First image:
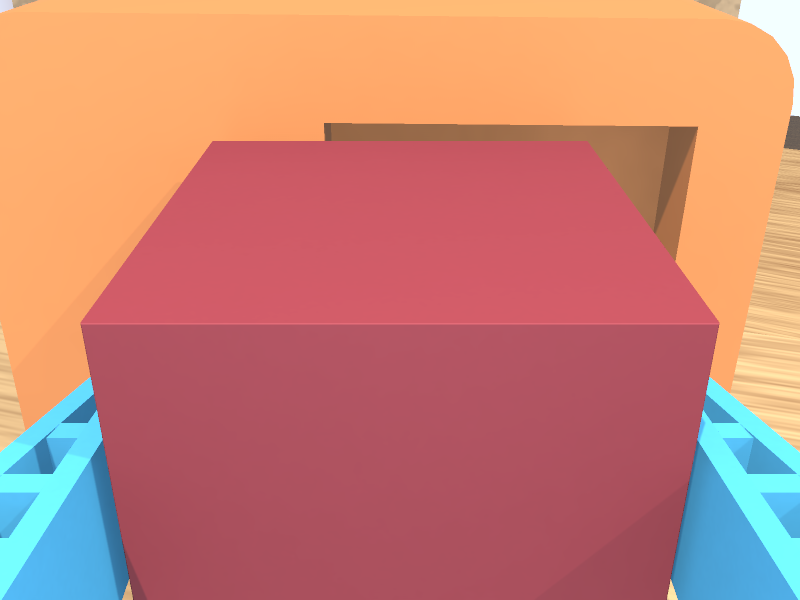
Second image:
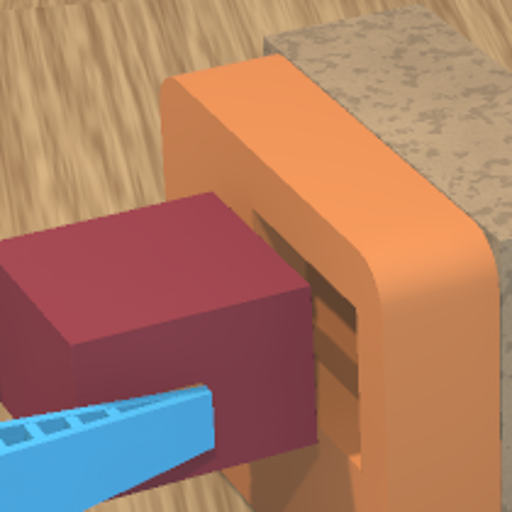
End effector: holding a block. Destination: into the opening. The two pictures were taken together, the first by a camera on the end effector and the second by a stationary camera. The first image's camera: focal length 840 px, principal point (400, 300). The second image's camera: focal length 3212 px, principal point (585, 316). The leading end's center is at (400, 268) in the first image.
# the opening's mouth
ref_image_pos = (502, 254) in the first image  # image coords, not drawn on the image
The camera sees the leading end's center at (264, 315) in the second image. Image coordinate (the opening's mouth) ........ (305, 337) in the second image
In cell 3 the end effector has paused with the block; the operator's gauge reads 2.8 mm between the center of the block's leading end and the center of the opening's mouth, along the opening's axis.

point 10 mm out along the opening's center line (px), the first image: (510, 283)
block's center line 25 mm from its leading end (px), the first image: (400, 356)
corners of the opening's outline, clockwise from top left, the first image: (323, 122), (698, 126), (657, 368), (331, 365)
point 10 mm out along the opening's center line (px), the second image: (262, 348)
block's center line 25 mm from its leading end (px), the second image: (154, 342)
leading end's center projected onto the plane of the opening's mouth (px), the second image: (276, 312)
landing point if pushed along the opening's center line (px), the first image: (400, 260)
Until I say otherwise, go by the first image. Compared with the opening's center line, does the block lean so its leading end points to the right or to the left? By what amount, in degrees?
0 deg
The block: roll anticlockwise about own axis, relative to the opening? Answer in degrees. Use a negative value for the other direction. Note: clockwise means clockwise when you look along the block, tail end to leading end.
+1
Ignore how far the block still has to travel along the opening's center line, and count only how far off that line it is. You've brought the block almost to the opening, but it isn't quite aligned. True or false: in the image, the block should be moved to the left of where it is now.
False
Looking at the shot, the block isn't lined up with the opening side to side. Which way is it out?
Left
